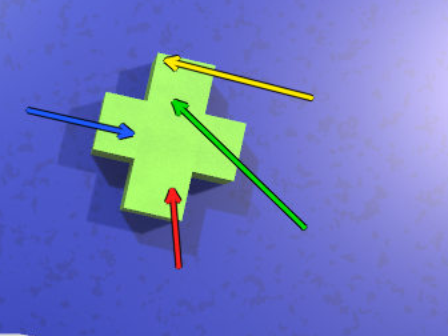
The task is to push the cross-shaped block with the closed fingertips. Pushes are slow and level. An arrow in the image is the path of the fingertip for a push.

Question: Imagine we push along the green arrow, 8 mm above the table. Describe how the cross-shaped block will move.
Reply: It slides, and turns counterclockwise by about 40° (seen from above).
